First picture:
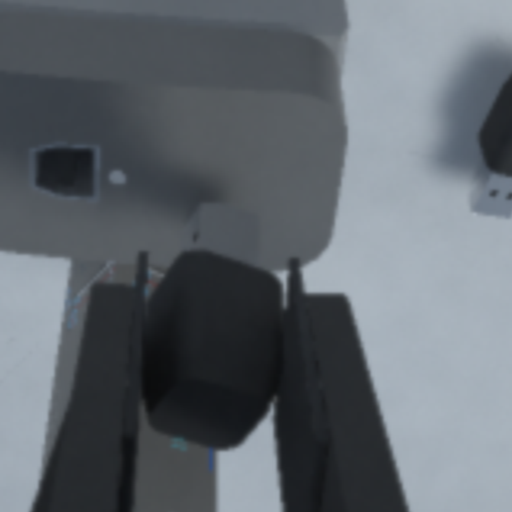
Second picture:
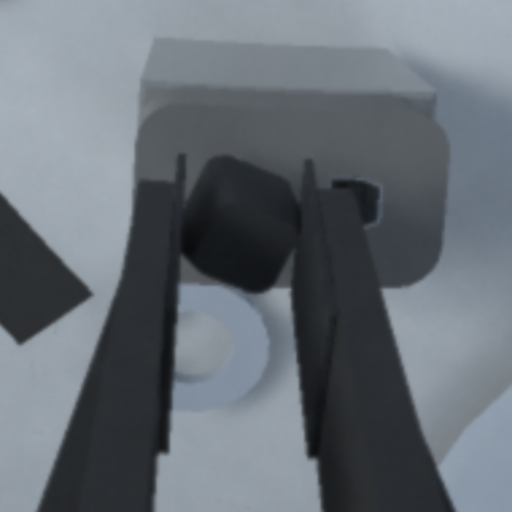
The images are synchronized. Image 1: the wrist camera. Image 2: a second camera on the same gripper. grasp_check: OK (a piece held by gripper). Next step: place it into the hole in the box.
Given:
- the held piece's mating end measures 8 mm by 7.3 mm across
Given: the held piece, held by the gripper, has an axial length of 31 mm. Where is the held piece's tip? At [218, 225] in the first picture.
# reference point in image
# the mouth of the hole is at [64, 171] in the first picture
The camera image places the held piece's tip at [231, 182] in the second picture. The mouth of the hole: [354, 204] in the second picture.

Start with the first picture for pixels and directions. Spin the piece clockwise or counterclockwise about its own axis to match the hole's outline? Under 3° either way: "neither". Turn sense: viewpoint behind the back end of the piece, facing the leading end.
Counterclockwise

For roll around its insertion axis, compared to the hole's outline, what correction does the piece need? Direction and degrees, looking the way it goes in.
Counterclockwise 21.6°

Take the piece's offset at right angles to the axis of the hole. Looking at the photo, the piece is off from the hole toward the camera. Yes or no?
No
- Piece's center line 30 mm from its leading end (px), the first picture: [208, 409]
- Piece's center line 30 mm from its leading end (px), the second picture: [245, 246]
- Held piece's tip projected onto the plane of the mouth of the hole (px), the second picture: [230, 175]
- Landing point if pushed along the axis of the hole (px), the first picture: [218, 206]

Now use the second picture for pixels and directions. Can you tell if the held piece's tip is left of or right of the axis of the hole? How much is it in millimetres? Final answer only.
Left, 17 mm
